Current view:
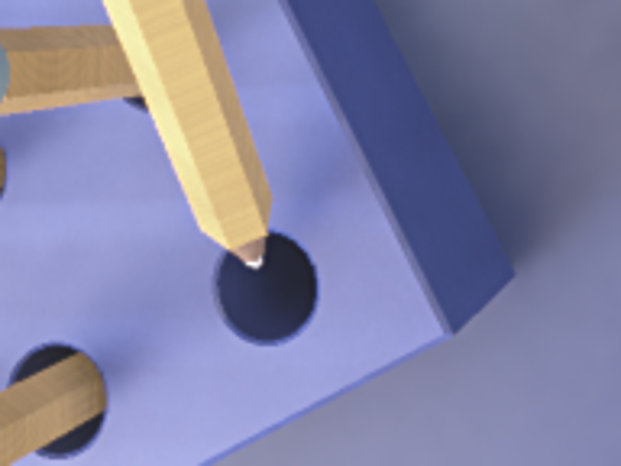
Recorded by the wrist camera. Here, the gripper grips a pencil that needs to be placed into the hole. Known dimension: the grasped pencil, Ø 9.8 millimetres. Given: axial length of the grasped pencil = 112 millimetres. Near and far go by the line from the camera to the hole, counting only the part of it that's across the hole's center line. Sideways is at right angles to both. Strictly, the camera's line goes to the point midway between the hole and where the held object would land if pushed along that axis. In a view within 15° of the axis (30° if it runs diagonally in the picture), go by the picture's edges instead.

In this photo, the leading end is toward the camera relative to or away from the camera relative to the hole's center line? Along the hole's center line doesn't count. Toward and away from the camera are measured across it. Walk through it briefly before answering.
Leading end at (256, 264), hole at (265, 286)
Gap along the axis ≈ 7.1 mm
Pushed straight in, it lands at (272, 256)
Its miss has a component of 18.8 px toward the camera
Scale that way ≈ 7.03 px/mm
Offset = 18.8 / 7.03 = 2.7 mm
So: Toward
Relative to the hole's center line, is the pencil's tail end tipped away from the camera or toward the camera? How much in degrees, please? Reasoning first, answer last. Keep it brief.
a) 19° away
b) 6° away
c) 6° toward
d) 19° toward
Leading end at (256, 264)
50 mm back along its center line: (181, 68)
If it were straight, that would be at (109, 335)
The difference has a component of 143.1 px toward the camera
At about 8.85 px/mm, that's 143.1 / 8.85 = 16.2 mm
Its tail end leans asin(16.2 / 50) = 19° that way, so its leading end points away from the camera
So: d
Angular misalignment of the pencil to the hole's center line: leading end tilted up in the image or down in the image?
Down
